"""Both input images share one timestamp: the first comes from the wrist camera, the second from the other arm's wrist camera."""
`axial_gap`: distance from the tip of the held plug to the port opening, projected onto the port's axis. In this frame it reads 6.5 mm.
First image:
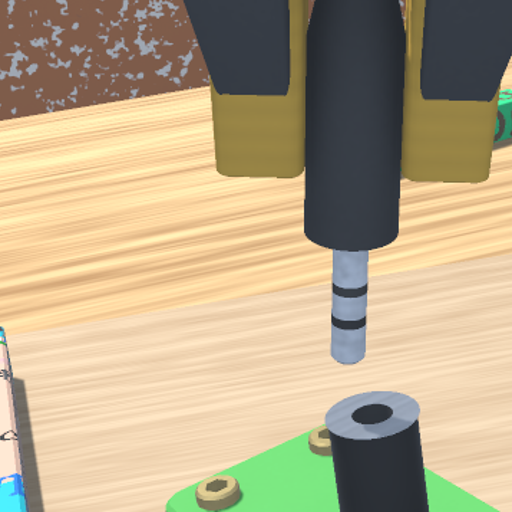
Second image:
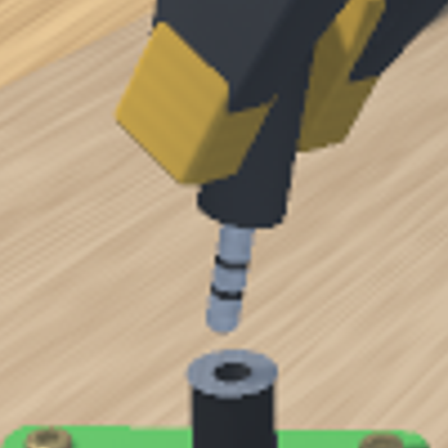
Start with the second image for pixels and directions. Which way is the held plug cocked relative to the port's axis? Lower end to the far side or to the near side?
near side

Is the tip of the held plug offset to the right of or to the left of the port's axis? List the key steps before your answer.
Lower end at (221, 327), port at (232, 372)
Gap along the axis ≈ 6.5 mm
Pushed straight in, it lands at (223, 379)
Its miss has a component of 9.4 px left
Scale that way ≈ 9.37 px/mm
Offset = 9.4 / 9.37 = 1.0 mm
So: left

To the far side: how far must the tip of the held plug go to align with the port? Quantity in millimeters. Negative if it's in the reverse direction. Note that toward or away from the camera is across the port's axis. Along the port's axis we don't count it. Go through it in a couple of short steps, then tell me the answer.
The second image: lower end at (221, 327), port at (232, 372)
The first image: lower end at (347, 358), port at (372, 414)
Let g be the gap along the axis, d the offset away from the second image's camera, and s the offset to the right in the second image
s ≈ -1.0 mm
In the second image it looks 4.8 mm out along the axis: 0.86 g + 0.51 d = 4.8
In the first image it looks -1.7 mm across the axis (right is positive): 0.77 d + 0.64 s = -1.7
Solving: g = 6.4 mm, d = -1.4 mm
So: 1.4

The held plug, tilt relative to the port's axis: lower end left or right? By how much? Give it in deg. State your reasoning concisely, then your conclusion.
Lower end at (221, 327)
20 mm back along its center line: (249, 157)
If it were straight, that would be at (214, 157)
The difference has a component of 35.3 px right
At about 9.92 px/mm, that's 35.3 / 9.92 = 3.6 mm
Its tail end leans asin(3.6 / 20) = 10° that way, so its lower end points left
So: left, 10°

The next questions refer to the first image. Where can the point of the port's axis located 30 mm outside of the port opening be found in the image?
(335, 129)

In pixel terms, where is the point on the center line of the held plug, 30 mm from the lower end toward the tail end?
(355, 71)

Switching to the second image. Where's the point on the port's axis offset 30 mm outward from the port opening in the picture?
(223, 120)

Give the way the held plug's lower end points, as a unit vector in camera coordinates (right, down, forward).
[-0.23, 0.88, 0.41]

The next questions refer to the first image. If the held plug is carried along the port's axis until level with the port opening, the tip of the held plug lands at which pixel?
(355, 417)
